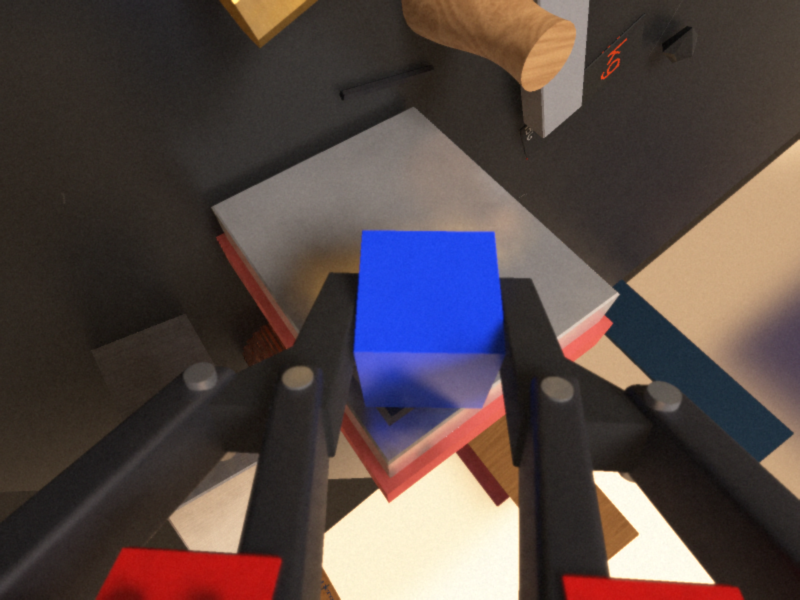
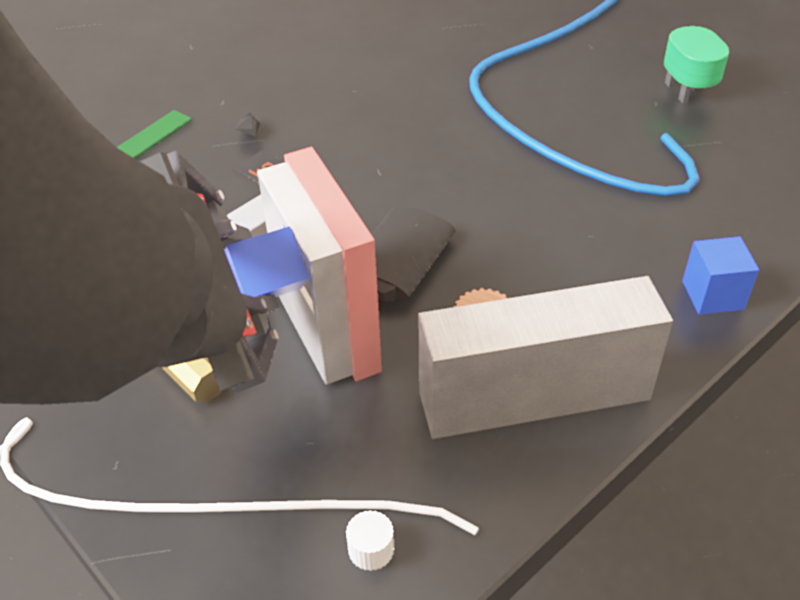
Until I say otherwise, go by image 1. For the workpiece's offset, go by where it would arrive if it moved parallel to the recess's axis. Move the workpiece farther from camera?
Yes

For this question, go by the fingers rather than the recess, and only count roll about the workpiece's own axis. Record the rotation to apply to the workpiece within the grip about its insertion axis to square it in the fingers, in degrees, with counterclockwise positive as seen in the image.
-2°

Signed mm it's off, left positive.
-4.7 mm
